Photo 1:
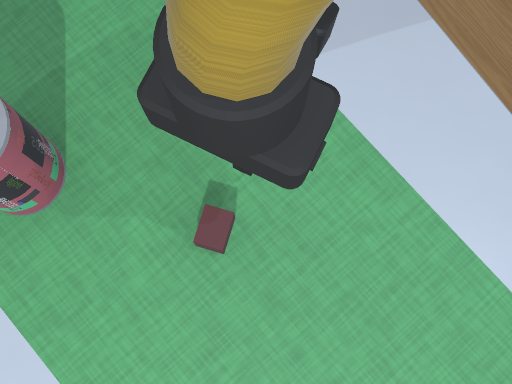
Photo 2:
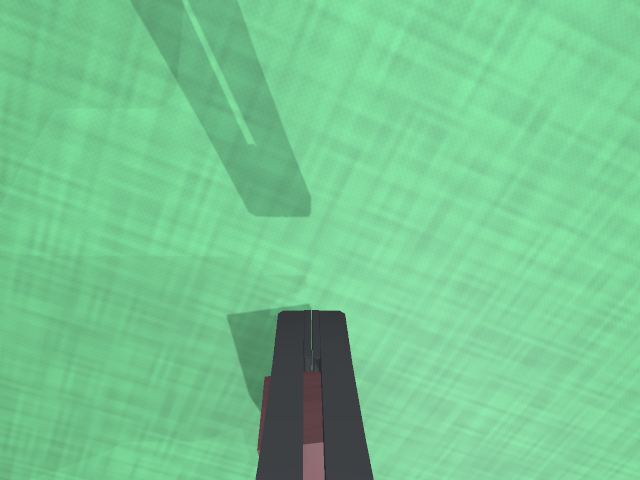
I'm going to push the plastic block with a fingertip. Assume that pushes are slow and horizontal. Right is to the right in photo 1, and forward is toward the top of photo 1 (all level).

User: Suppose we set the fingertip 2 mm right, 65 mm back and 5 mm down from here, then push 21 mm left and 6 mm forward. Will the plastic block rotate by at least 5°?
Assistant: Yes.
